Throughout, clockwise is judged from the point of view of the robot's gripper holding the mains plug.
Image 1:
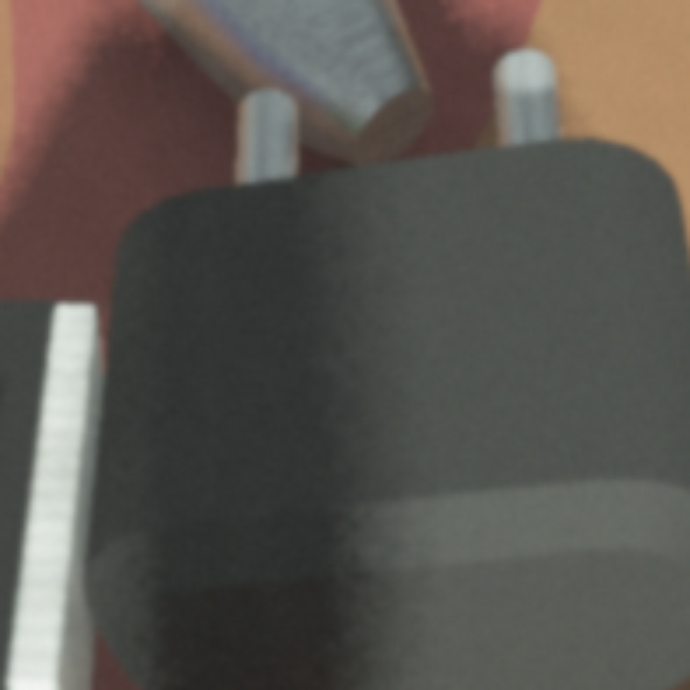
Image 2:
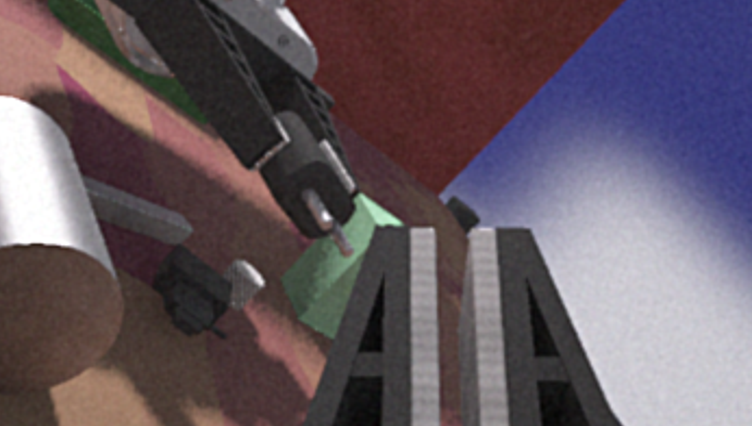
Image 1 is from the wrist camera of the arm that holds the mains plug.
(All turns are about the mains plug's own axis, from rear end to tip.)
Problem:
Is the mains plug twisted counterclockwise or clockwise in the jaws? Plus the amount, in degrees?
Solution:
Counterclockwise, 12.8°
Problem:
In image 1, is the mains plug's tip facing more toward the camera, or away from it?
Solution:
Away
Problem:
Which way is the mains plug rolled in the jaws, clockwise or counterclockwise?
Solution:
Counterclockwise
